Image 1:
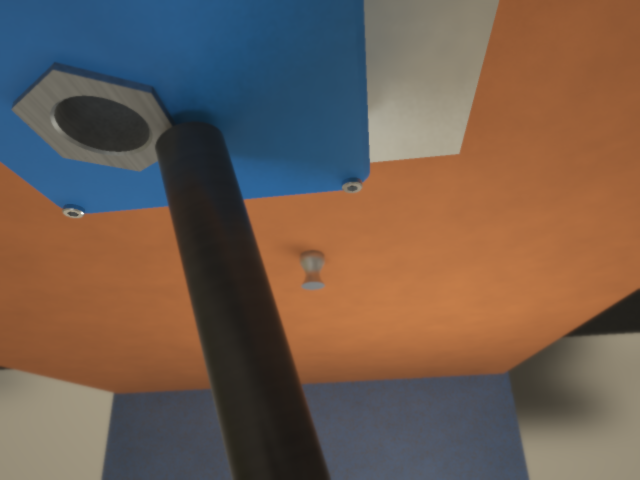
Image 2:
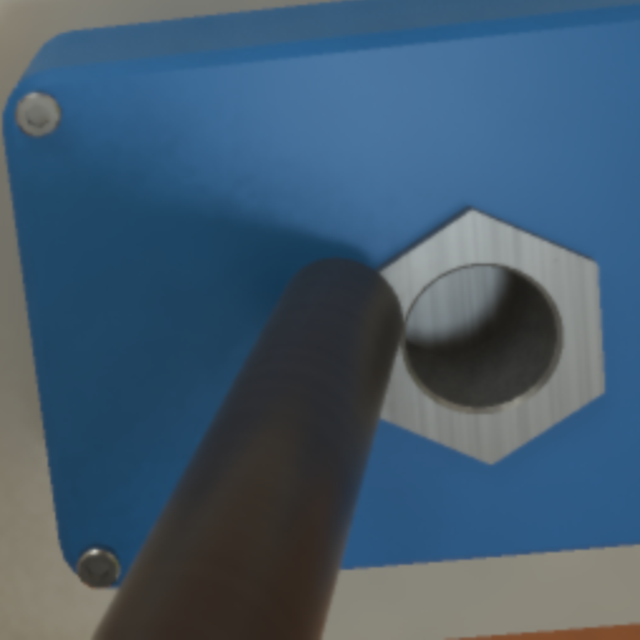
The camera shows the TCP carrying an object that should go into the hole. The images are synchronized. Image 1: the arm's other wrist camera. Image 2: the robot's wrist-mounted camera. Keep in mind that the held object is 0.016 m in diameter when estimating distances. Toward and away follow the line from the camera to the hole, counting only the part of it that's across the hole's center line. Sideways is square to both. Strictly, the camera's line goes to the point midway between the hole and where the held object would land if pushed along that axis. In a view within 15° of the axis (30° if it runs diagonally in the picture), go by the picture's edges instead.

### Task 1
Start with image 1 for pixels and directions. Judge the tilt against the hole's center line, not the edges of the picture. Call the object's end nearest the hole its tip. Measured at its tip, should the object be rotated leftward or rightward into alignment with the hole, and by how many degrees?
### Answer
Rightward, 15°

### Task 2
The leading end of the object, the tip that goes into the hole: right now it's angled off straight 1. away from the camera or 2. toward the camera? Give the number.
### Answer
1

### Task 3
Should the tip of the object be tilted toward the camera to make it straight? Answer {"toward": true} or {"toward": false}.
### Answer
{"toward": true}

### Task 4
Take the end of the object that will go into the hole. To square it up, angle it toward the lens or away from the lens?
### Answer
Toward the lens

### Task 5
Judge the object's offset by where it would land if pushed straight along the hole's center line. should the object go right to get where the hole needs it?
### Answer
no

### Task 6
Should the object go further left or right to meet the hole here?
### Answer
left

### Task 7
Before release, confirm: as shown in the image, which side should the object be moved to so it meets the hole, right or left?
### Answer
Left
